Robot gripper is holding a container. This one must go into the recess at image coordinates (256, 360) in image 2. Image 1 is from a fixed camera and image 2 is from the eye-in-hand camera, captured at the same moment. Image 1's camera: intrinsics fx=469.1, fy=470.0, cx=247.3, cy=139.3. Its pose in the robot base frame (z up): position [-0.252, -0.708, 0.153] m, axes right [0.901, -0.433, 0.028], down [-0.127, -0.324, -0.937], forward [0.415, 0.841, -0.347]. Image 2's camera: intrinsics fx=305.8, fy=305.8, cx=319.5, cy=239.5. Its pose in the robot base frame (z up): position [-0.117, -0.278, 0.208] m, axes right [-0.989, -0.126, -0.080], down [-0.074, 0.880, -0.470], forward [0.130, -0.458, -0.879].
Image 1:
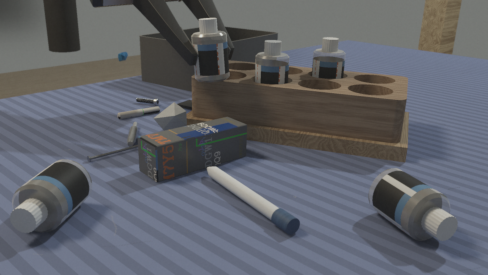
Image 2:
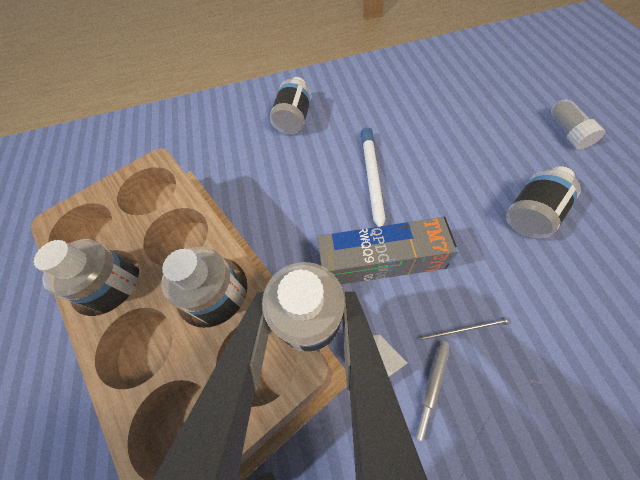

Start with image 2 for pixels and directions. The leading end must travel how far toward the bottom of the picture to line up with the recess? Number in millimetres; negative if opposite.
18.8

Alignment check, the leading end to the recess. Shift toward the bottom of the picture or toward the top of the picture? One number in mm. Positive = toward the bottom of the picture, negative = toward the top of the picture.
18.8

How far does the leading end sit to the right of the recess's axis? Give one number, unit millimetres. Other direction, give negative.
25.8

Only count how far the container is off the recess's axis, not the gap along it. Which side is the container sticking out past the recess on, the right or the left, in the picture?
right

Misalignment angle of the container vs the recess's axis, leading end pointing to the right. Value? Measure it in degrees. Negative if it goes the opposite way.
-3

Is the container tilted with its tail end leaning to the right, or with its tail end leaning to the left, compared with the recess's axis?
Right

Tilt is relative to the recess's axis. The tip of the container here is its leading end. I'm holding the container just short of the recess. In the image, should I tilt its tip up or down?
Down

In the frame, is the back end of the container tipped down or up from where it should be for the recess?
down
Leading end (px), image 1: (212, 79)
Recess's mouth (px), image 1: (226, 74)
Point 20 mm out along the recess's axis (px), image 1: (226, 54)
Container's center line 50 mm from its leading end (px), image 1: (208, 23)
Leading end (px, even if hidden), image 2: (309, 319)
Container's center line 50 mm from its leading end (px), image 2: (301, 294)
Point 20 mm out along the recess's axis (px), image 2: (244, 354)
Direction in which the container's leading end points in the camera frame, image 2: [0.02, 0.41, 0.91]
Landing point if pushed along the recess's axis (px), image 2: (309, 320)
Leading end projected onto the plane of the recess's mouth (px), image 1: (212, 81)

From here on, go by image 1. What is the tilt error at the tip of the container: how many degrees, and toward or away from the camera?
2° toward the camera

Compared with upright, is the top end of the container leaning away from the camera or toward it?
away
